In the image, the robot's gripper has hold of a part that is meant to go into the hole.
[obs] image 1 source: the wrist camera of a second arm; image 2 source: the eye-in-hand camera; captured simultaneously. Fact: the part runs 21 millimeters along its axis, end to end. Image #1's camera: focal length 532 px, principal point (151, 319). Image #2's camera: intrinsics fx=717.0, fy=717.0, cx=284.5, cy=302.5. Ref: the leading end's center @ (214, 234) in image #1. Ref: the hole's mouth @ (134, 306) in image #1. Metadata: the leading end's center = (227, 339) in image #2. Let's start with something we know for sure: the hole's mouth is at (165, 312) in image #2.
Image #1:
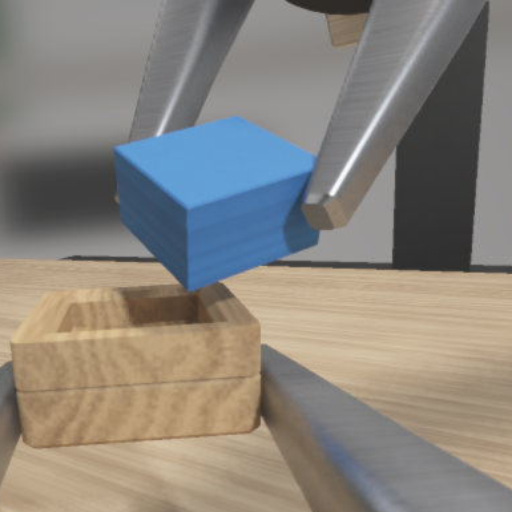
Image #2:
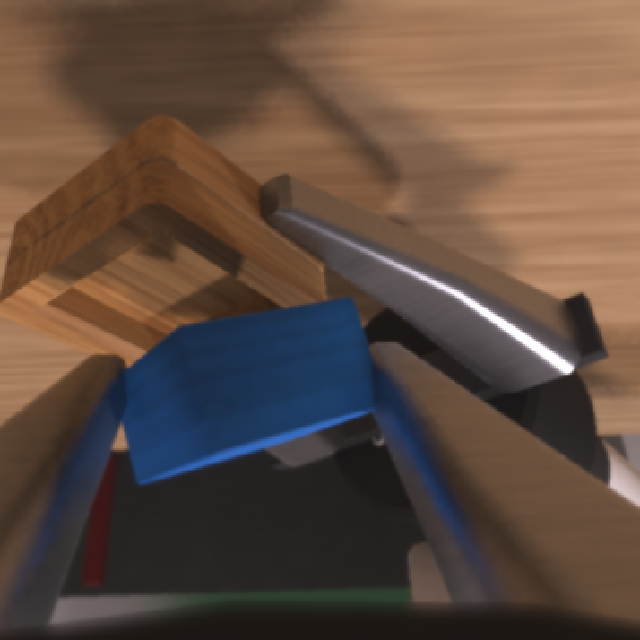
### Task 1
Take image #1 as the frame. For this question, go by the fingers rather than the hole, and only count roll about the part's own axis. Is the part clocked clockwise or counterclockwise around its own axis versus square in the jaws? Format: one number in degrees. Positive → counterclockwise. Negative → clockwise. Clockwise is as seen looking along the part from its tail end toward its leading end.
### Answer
-28
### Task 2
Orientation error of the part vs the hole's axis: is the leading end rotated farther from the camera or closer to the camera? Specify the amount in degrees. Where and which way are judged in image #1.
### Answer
26° farther
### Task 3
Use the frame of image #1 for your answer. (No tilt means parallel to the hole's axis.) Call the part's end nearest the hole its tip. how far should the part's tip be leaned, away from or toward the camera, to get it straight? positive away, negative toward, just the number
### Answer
-26°
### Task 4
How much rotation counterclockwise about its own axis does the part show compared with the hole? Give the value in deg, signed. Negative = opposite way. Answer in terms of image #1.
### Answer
+23
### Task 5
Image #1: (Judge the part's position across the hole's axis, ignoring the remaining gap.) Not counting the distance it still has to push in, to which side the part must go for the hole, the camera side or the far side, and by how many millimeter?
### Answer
To the camera side, 4.0 mm.
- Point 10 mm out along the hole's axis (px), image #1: (131, 266)
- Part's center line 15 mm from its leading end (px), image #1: (215, 177)
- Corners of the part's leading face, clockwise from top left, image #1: (124, 224), (233, 190), (314, 245), (189, 292)
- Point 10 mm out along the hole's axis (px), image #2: (163, 353)
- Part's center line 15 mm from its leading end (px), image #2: (250, 417)
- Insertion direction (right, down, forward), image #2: [-0.04, -0.83, 0.56]
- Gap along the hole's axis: 16.3 mm
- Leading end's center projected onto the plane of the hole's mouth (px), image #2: (227, 268)
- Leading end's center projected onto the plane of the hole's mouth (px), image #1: (216, 299)
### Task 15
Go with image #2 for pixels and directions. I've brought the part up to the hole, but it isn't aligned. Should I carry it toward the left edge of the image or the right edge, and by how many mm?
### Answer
The left edge, 12.4 mm
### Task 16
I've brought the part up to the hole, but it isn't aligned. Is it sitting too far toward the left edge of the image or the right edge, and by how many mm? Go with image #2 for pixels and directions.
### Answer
The right edge, 12.4 mm
